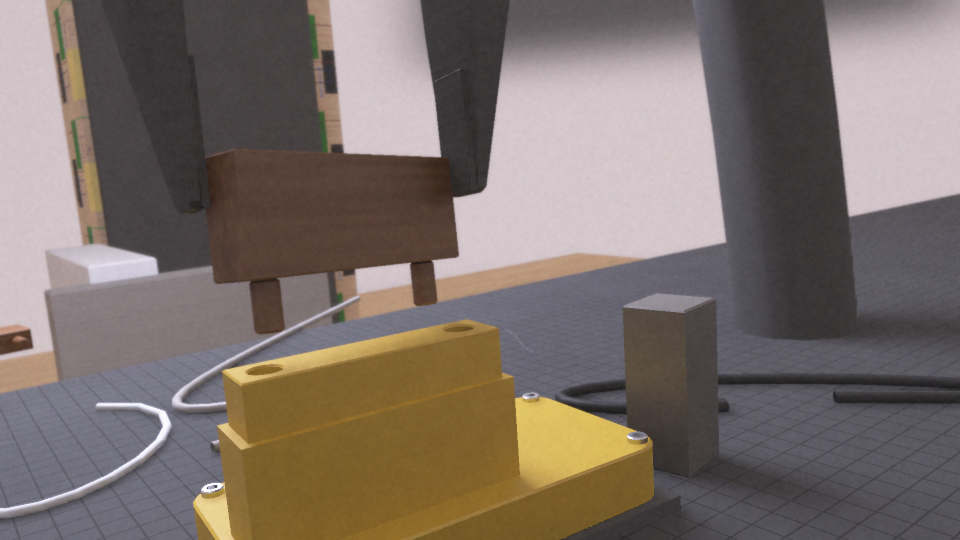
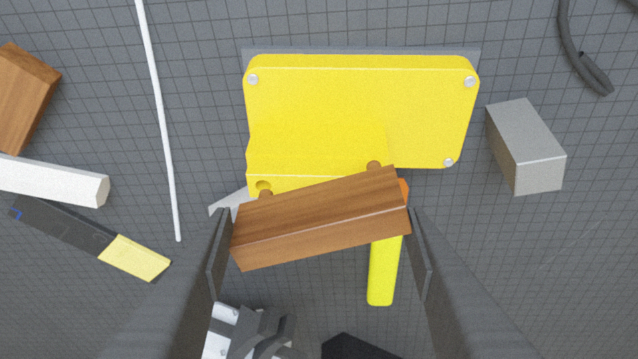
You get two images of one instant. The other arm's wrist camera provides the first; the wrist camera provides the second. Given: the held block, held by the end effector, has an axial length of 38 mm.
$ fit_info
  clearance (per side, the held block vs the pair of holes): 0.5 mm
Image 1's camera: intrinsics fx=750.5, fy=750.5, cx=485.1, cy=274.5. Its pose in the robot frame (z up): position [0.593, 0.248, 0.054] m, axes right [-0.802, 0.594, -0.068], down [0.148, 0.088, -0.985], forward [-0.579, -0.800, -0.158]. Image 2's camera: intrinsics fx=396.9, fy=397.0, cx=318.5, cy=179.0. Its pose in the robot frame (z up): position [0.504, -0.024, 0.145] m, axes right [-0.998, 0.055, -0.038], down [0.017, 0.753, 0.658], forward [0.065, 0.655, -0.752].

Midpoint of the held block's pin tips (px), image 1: (356, 317)
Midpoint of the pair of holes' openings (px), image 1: (369, 347)
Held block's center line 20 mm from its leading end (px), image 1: (347, 233)
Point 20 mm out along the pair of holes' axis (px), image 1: (360, 260)
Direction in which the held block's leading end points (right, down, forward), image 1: [0.10, 0.99, 0.04]
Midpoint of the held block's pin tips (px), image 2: (318, 180)
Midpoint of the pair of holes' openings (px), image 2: (315, 187)
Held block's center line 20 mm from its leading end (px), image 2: (318, 209)
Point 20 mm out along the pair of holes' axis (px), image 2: (313, 220)
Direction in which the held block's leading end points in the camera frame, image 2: [0.00, -0.56, 0.83]
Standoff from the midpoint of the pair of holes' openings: 0.0053 m
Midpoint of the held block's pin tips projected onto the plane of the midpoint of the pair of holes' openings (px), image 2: (319, 171)
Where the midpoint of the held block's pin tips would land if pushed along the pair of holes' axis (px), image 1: (358, 339)
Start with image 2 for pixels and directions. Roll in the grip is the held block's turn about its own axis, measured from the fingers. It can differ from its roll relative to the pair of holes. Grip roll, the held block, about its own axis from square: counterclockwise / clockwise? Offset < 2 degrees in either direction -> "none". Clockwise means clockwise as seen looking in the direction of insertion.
Counterclockwise
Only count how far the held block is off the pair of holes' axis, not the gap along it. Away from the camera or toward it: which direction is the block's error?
Toward the camera.
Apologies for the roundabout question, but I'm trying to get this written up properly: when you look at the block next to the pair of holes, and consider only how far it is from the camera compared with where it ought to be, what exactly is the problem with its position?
It's too close to the camera
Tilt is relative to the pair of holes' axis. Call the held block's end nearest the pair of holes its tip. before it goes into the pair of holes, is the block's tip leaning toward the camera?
no
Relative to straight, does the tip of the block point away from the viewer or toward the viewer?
away
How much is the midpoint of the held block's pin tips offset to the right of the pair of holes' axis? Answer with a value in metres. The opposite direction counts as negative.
0.0010
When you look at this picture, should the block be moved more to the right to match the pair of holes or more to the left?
left
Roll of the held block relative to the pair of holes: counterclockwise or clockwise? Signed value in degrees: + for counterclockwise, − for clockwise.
17
